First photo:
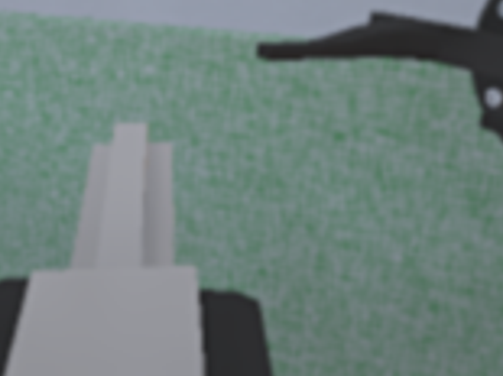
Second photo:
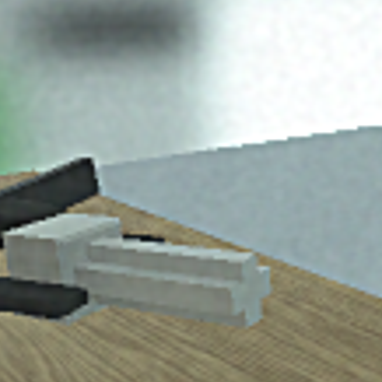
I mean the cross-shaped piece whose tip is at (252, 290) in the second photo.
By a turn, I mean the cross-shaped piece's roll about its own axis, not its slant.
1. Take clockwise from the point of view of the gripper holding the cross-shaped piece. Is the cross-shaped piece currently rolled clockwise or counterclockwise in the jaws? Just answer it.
counterclockwise

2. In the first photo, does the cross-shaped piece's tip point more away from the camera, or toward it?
away

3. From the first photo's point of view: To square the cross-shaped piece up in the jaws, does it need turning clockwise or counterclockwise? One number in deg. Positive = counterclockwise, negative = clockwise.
-6.7

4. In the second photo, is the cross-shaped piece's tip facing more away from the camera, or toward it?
toward

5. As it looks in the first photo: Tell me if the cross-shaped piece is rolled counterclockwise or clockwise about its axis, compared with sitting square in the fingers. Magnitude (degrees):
6.7° counterclockwise
